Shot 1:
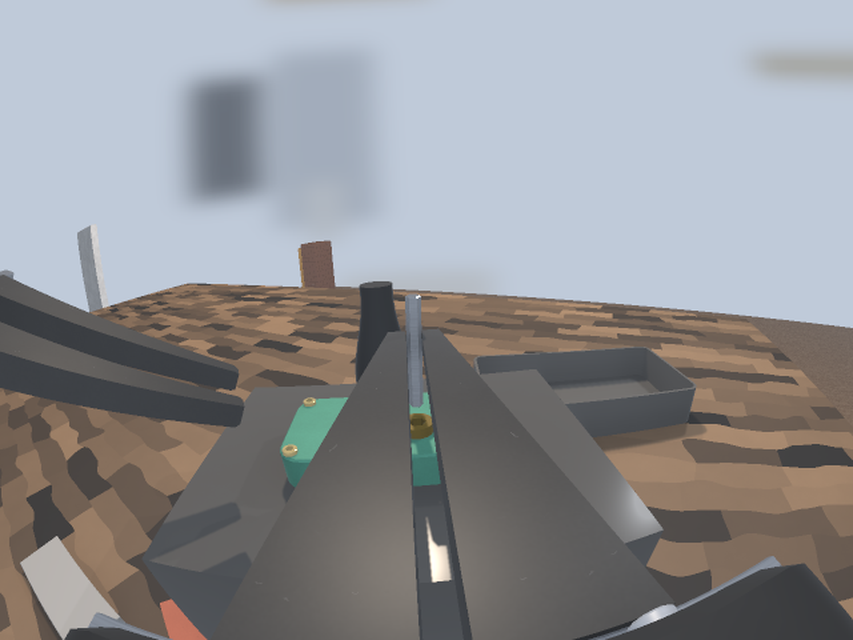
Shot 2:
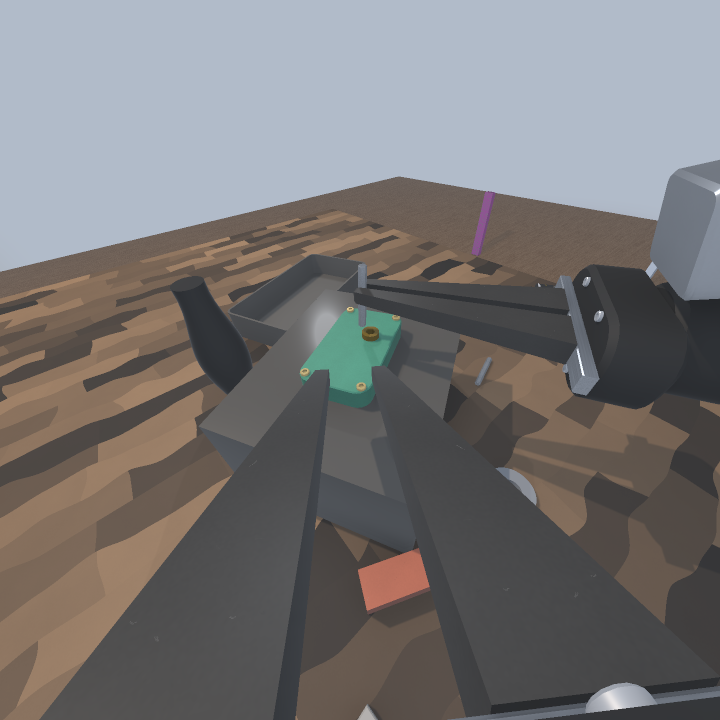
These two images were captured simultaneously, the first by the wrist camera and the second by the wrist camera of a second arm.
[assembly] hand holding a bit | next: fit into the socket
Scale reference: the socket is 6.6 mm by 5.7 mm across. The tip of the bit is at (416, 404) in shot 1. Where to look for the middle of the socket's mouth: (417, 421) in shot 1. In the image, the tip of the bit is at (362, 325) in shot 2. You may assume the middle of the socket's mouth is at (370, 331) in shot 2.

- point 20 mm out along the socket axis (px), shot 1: (413, 375)
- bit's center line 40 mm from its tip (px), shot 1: (413, 310)
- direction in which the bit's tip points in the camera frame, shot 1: [0.02, 0.95, 0.32]
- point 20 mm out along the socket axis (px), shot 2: (369, 308)
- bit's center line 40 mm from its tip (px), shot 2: (362, 273)
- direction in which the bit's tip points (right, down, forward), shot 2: [0.00, 0.74, 0.68]
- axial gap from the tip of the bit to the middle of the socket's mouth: 4.1 mm
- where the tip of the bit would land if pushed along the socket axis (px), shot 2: (362, 329)
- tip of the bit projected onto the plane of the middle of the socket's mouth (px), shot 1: (417, 413)
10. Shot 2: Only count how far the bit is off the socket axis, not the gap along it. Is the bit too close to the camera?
No.
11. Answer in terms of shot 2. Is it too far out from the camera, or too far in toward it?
Too far out from the camera, 2.7 mm.
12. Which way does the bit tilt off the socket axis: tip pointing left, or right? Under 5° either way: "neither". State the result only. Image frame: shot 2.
neither
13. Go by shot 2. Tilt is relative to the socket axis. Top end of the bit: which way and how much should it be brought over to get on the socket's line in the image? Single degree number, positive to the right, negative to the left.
-3°
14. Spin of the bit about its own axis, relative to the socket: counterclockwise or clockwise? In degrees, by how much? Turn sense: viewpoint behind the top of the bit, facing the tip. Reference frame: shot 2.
Can't tell exactly from this view: somewhere between 13° clockwise and 17° counterclockwise. A closer look or another angle would help.
